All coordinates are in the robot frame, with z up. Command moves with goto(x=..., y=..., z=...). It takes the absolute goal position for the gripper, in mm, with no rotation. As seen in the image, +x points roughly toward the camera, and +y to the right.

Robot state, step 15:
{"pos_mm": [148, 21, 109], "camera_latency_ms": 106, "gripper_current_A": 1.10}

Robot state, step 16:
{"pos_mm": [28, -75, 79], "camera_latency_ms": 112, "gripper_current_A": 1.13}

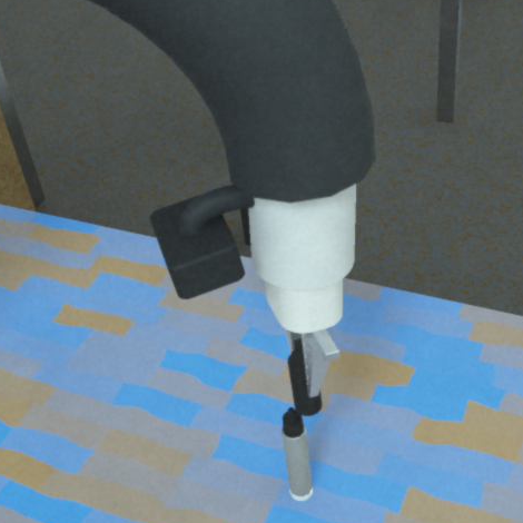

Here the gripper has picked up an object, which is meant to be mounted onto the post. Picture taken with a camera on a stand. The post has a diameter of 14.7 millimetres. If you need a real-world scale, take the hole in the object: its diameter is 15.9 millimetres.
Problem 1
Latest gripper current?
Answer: 1.13 A

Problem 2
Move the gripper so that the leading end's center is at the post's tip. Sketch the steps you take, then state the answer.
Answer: Now at [28, -75, 79]
Move by [1, -12, -1]
x: 28 + 1 = 29
y: -75 - 12 = -87
z: 79 - 1 = 78
=> goto(x=29, y=-87, z=78)

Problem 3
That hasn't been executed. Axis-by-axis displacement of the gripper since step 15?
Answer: [-120, -96, -30]
